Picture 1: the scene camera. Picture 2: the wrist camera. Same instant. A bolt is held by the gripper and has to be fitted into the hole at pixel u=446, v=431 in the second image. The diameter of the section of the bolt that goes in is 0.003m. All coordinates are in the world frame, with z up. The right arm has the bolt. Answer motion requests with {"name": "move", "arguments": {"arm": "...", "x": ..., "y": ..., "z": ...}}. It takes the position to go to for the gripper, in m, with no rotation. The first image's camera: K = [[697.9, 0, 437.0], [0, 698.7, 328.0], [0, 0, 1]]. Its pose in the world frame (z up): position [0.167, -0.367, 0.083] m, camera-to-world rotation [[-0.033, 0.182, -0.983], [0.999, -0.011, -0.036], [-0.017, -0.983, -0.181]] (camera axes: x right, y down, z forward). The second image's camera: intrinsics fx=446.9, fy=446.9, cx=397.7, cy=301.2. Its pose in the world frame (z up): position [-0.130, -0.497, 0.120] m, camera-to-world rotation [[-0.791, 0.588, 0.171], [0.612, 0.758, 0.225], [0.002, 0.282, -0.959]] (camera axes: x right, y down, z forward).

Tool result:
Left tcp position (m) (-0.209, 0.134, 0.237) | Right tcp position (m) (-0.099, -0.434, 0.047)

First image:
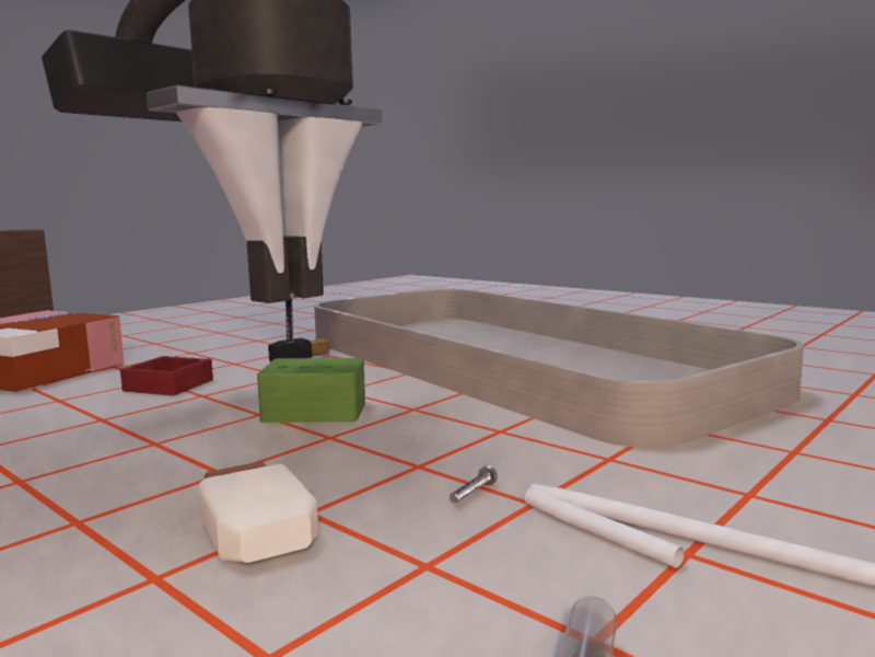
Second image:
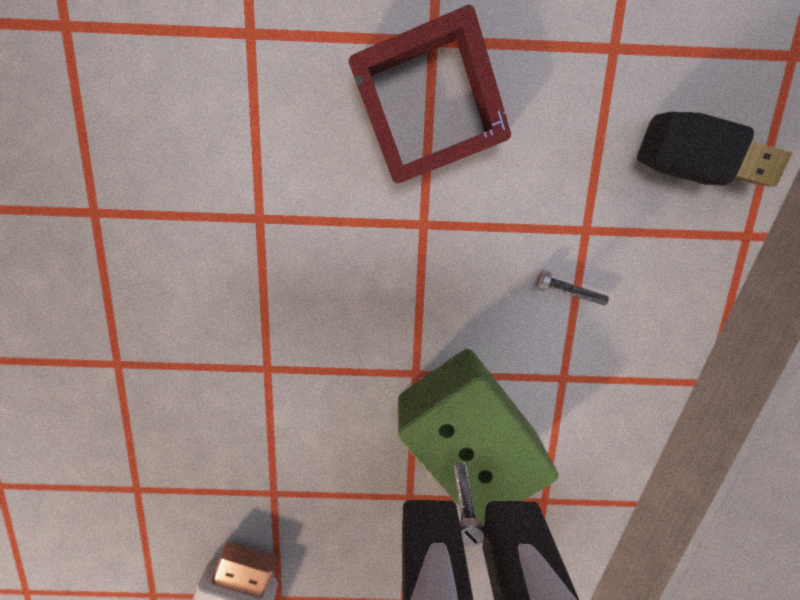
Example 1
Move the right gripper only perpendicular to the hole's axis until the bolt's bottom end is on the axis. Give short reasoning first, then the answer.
Now at (-0.099, -0.434, 0.047)
Move by (0.000, -0.004, 0.000)
x: -0.099 + 0.000 = -0.099
y: -0.434 - 0.004 = -0.438
z: 0.047 + 0.000 = 0.047
Final answer: {"name": "move", "arguments": {"arm": "right", "x": -0.099, "y": -0.438, "z": 0.047}}
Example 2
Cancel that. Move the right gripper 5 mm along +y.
{"name": "move", "arguments": {"arm": "right", "x": -0.099, "y": -0.429, "z": 0.047}}
